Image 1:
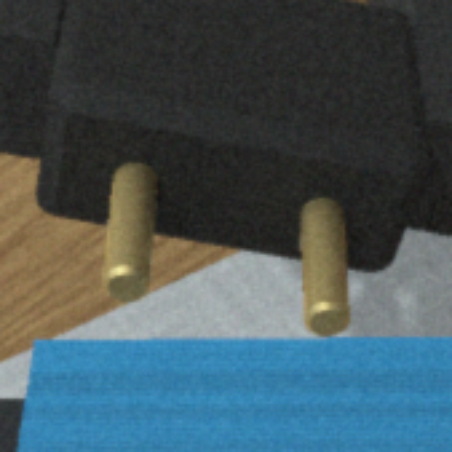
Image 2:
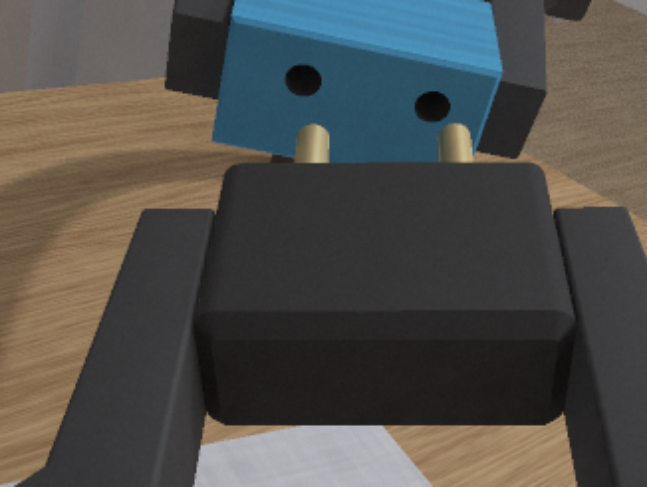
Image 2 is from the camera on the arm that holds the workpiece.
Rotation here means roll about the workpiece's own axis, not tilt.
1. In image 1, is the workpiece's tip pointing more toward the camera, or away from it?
Toward
